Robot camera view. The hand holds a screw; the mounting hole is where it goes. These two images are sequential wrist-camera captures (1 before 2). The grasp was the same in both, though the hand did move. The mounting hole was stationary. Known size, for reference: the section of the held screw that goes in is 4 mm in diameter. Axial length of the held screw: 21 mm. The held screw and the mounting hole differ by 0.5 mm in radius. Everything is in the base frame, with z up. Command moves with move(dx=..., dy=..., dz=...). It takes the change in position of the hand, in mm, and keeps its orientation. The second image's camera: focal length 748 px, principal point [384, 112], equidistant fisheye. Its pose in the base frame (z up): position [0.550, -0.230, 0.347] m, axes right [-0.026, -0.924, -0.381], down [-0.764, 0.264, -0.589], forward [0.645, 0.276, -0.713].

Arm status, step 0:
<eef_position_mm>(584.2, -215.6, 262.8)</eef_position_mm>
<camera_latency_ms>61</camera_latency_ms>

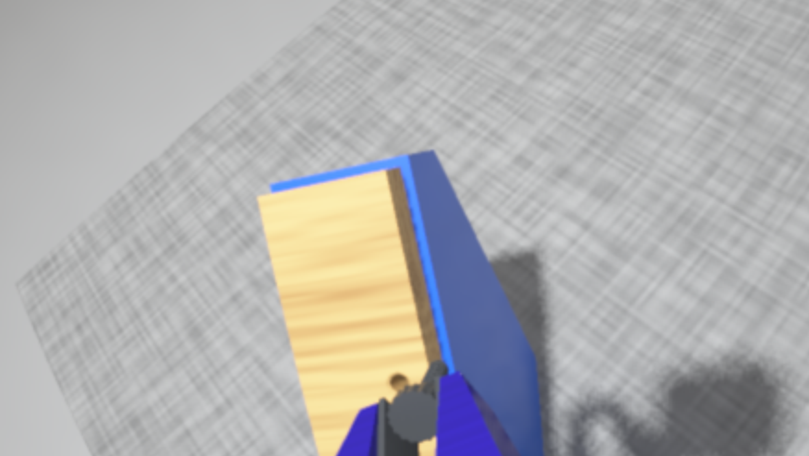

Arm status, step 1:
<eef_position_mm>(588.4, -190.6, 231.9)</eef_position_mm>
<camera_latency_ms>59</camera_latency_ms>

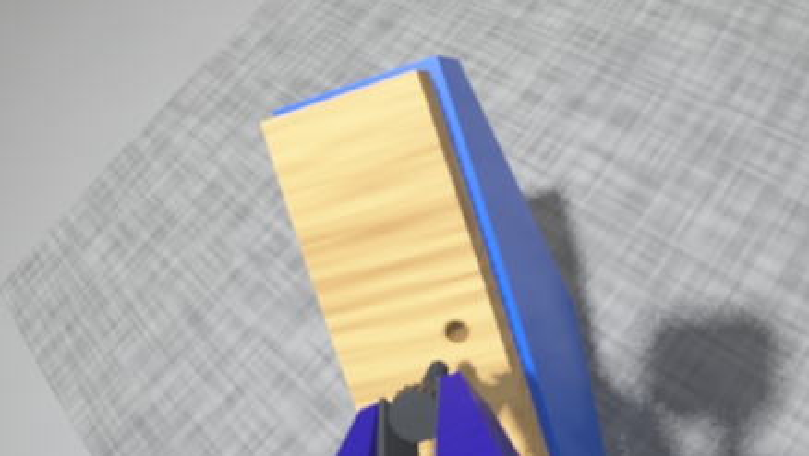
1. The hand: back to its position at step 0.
move(dx=-4.2, dy=-25.0, dz=30.9)
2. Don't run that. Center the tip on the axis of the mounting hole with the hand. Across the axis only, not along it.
move(dx=1.0, dy=-1.1, dz=0.8)
